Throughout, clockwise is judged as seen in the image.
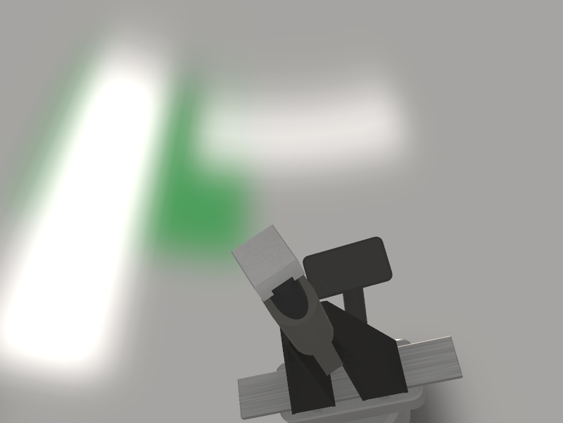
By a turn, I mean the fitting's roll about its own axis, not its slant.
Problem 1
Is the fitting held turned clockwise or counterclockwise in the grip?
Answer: Counterclockwise
